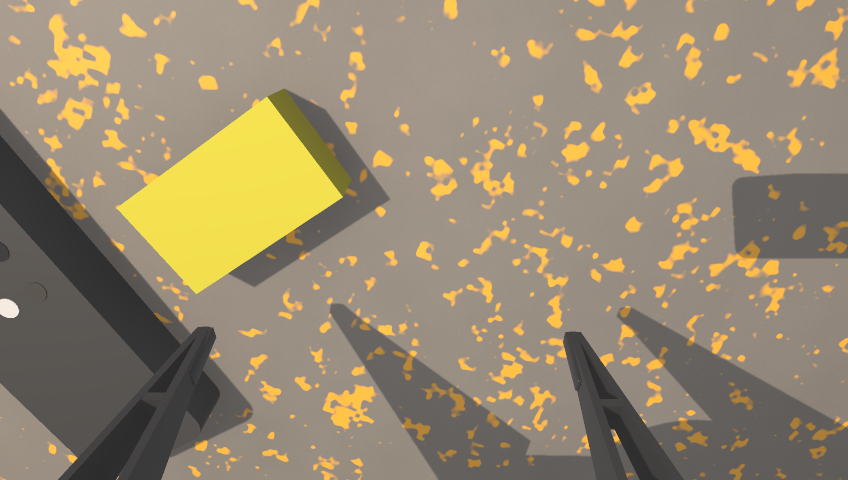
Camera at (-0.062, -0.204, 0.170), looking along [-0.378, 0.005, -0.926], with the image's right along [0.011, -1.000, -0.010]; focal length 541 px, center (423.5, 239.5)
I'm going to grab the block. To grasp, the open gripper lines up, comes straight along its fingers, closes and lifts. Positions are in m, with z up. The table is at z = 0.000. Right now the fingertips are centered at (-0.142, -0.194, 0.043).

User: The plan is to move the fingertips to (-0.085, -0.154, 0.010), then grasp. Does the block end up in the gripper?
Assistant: No
